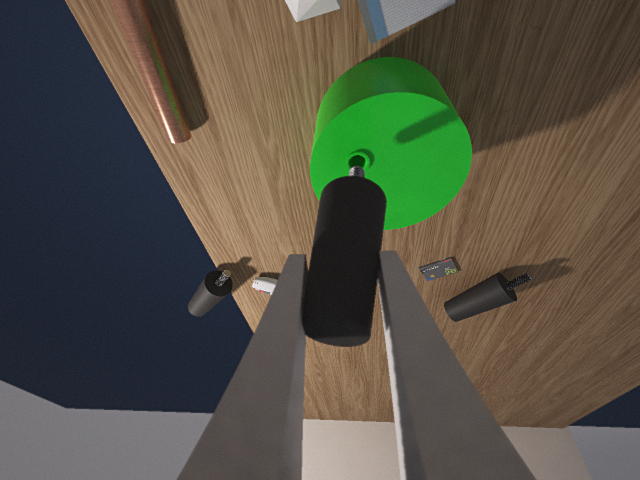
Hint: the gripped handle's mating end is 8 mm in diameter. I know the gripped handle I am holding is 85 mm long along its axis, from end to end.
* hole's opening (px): x=357, y=163
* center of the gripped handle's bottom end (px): x=357, y=172
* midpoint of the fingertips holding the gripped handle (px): x=342, y=263
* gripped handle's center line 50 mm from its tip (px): x=346, y=249
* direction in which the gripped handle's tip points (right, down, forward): [0.16, -0.75, 0.64]
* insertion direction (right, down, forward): [0.06, -0.72, 0.69]
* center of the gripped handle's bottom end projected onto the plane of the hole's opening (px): x=356, y=160
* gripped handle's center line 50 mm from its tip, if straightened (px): x=360, y=244
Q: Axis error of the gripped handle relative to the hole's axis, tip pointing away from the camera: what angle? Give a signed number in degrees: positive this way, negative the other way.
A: -3
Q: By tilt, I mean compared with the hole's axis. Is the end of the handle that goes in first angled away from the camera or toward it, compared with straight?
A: toward
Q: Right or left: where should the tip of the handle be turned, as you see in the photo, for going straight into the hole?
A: left
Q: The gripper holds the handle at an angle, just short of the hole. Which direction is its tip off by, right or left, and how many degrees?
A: Right, 6 degrees
